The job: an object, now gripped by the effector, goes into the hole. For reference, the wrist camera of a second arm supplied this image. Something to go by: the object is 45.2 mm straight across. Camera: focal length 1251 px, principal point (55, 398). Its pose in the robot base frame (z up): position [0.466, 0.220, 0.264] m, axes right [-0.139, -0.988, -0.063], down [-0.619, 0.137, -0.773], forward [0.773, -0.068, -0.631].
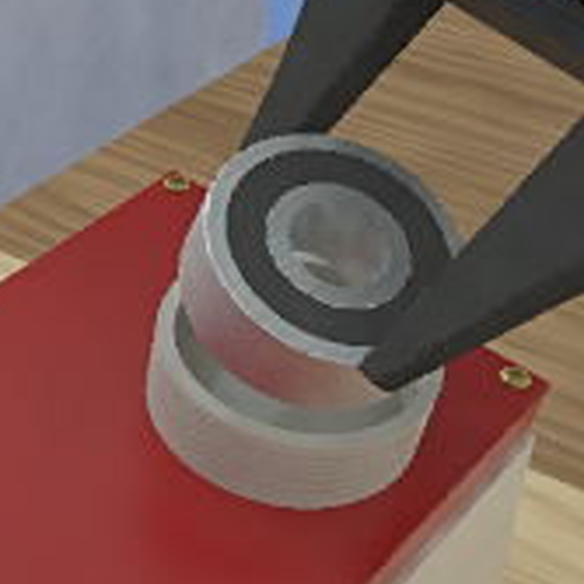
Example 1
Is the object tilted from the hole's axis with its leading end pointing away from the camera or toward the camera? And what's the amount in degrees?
away, 12.4 deg
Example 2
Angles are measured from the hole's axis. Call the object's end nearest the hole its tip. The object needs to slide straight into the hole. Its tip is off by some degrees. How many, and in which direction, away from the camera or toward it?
12.4 degrees, away from the camera.
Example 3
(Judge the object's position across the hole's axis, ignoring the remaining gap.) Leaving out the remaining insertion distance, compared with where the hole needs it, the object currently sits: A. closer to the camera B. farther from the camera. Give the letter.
A
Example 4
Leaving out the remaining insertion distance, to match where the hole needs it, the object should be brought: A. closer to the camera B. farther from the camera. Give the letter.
B
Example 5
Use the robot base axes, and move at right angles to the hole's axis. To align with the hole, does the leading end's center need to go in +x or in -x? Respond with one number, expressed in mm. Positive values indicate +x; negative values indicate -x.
2.5
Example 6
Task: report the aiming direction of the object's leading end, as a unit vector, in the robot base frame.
[0.40, 0.19, -0.89]
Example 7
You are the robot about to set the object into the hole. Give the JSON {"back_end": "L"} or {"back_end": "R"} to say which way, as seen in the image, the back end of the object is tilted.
{"back_end": "R"}
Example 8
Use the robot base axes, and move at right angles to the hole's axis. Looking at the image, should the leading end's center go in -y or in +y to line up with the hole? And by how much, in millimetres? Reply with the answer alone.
-y, 2.5 mm
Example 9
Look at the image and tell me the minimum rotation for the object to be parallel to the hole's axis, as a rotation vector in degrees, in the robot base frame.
[-5, 16, 1]
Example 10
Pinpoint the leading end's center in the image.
(306, 293)
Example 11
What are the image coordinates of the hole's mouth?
(299, 340)
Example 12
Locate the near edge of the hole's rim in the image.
(275, 427)
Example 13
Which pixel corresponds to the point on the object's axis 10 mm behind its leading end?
(328, 260)
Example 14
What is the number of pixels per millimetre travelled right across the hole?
5.6
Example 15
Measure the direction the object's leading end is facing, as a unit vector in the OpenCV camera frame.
[-0.19, 0.47, 0.86]
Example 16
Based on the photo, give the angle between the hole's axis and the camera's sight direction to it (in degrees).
48.7 deg
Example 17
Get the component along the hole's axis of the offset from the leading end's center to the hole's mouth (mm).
13.6 mm
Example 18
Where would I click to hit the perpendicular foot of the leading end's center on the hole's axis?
(315, 283)
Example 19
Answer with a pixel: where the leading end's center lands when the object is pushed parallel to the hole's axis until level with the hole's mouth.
(289, 350)
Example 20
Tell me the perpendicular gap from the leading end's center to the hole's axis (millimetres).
3.6 mm
